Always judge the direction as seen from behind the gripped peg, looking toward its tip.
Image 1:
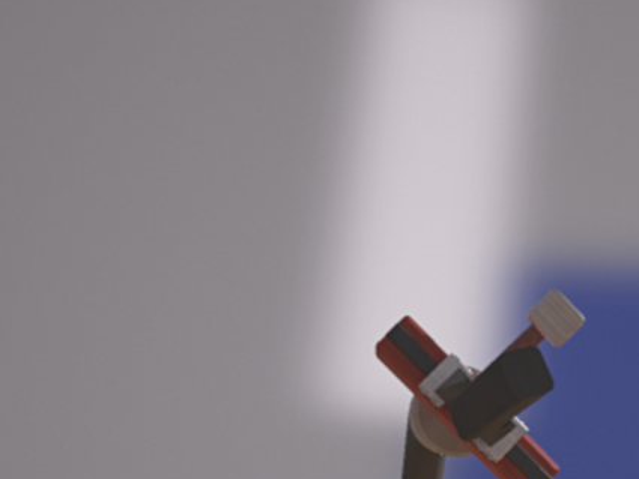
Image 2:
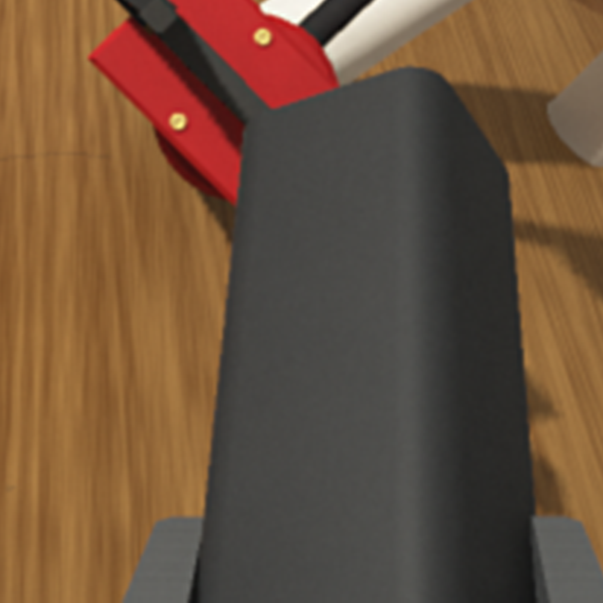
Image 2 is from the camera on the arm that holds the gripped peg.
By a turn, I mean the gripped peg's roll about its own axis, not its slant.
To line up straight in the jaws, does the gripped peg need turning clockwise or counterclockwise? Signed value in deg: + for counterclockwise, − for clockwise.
-26
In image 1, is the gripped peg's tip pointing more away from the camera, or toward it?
Toward
